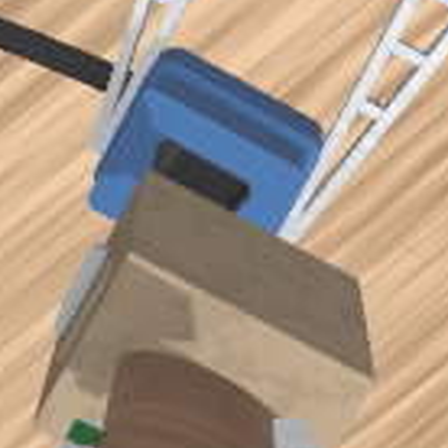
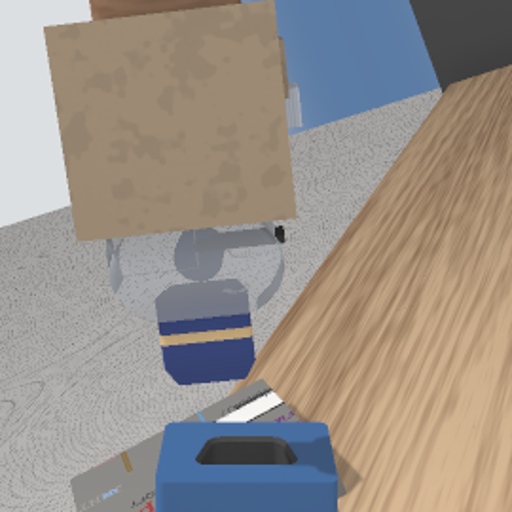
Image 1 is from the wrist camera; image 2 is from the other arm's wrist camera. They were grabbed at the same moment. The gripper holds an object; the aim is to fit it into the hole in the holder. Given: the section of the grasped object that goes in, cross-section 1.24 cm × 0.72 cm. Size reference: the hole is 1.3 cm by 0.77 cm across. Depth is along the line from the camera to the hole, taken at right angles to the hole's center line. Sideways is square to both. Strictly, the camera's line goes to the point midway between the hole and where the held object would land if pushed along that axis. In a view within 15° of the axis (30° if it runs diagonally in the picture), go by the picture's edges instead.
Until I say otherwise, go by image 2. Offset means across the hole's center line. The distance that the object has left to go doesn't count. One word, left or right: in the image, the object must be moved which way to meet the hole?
right
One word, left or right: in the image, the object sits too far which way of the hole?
left
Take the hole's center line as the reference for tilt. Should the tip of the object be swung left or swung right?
It should be swung left.
